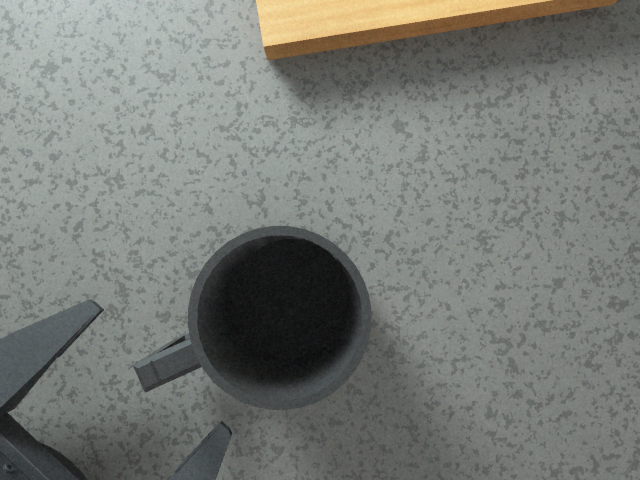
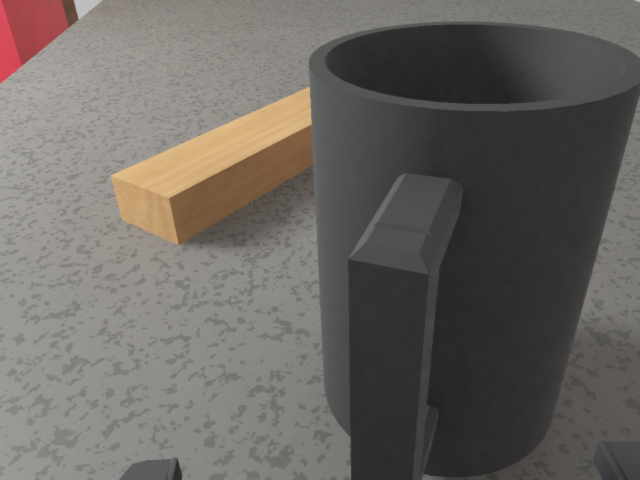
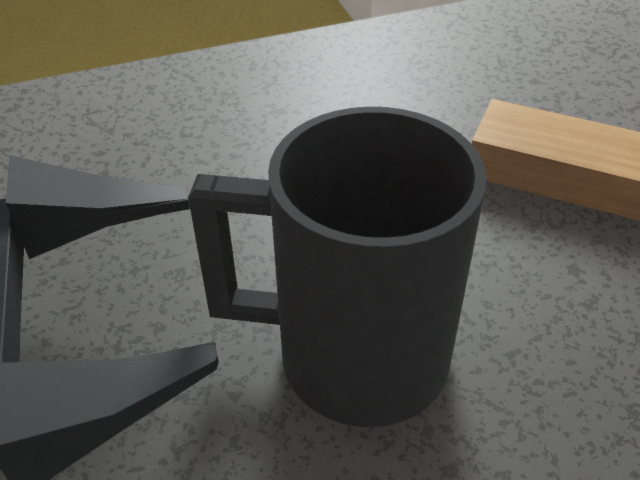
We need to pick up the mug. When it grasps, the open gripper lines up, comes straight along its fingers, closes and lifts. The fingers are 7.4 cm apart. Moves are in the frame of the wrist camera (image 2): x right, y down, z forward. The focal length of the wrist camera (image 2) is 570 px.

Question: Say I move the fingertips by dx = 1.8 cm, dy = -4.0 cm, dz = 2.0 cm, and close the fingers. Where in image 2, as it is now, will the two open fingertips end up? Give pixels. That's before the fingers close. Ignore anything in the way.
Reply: (287, 243) and (634, 229)

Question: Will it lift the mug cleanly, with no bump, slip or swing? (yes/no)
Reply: yes

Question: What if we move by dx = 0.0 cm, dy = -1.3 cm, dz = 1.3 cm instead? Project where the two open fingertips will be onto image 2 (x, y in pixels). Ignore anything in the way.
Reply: (195, 375) and (564, 360)
